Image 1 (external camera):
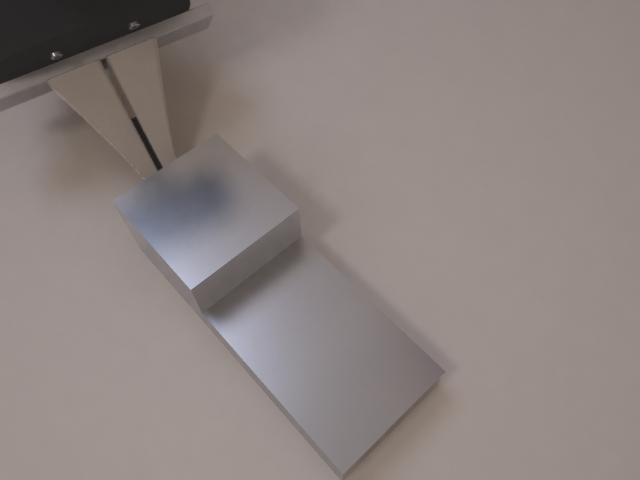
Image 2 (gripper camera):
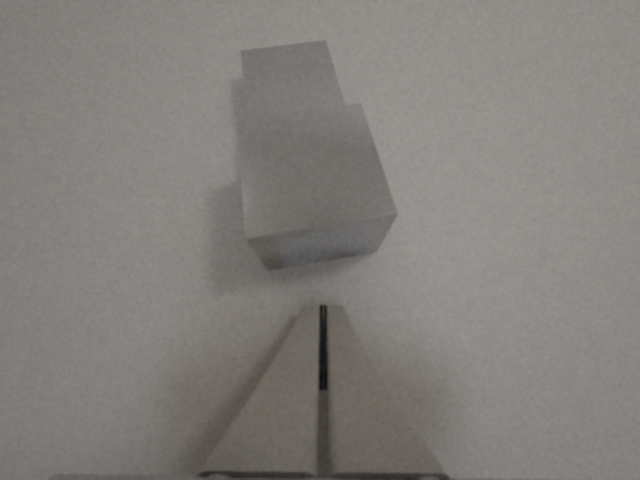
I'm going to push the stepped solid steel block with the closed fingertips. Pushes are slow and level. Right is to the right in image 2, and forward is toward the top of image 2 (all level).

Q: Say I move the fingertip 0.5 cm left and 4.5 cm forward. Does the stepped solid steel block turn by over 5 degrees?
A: No

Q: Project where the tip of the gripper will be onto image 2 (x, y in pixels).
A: (311, 215)

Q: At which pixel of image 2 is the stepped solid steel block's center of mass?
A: (303, 150)

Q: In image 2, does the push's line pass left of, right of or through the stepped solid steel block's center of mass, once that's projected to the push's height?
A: Through it

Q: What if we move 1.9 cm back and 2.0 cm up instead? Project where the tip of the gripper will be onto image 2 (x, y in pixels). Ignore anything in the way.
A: (323, 371)
